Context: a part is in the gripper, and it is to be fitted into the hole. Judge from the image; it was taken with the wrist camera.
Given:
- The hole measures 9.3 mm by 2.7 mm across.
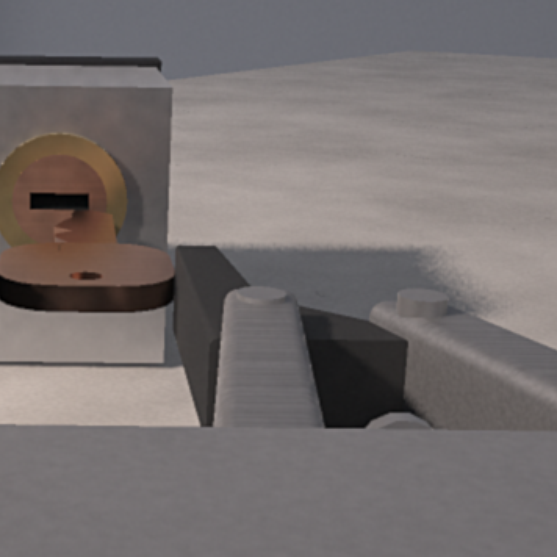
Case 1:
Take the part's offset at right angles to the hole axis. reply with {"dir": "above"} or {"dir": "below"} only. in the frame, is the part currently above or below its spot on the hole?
{"dir": "below"}
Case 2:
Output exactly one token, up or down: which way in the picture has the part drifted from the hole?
down
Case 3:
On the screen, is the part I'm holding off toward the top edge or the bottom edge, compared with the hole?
bottom
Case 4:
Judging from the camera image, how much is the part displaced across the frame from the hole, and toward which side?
3.7 mm toward the right
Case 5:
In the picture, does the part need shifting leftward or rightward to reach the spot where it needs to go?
It needs shifting leftward.
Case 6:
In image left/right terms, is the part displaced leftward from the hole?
No
